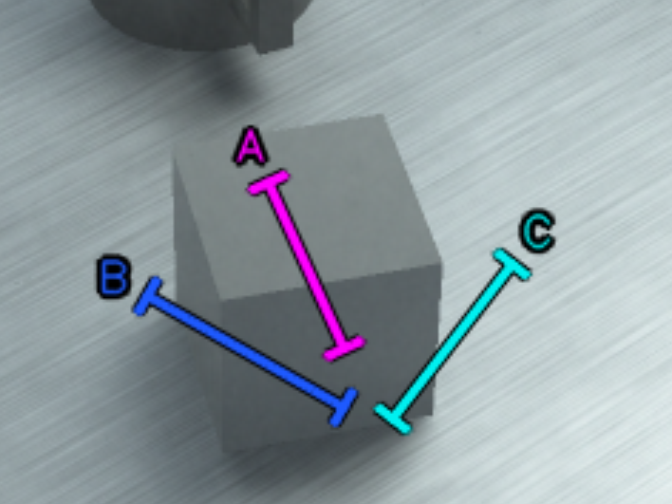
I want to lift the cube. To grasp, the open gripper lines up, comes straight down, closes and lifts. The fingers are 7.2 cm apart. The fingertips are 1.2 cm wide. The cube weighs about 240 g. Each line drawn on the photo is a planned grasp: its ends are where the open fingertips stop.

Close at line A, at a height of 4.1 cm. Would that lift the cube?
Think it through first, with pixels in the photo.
Open fingertips: (268, 182) and (344, 348)
Way in: clear.
The fingers overlap it by 2.4 cm from their tips.
Width at the pads: 6.4 cm
Once gripped, the pads press on it head-on.
Weight: about 240 g
Center of mass: (303, 282), 0.1 cm horizontally from the middle of where it's gripped
The pads can hold that.
Answer: Yes
